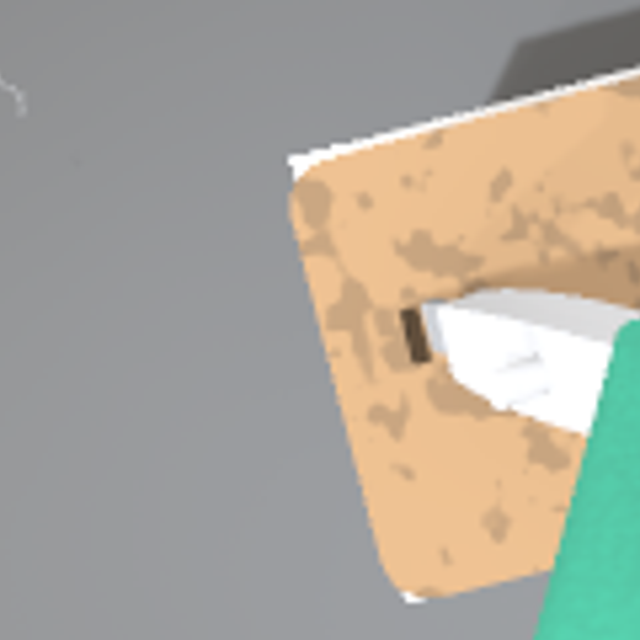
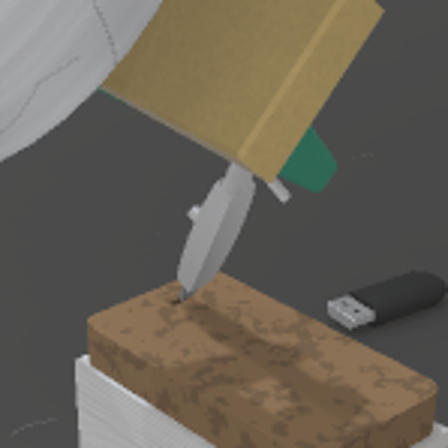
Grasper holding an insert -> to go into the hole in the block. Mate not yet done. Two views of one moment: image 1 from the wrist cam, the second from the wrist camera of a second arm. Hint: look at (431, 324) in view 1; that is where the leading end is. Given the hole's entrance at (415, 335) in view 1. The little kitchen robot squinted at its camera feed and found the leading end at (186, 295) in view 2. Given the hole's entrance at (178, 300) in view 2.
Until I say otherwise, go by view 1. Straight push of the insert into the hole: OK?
No. Swing the insert's tail end 34° left and 3° up in the image, pivoting on its leading end. Move the insert 0.15 cm left and 0.10 cm down in the image. Then slide it straight in.
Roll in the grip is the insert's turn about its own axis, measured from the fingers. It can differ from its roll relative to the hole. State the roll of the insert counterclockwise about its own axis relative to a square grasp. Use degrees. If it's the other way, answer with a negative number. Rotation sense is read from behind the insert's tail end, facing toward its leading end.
6
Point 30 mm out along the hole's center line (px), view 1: (324, 375)
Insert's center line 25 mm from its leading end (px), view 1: (592, 367)
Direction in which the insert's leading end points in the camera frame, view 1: [-0.50, -0.07, 0.86]
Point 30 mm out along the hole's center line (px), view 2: (177, 156)
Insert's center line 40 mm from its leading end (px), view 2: (237, 180)
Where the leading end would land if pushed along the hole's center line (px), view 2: (186, 303)
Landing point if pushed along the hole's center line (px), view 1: (435, 322)
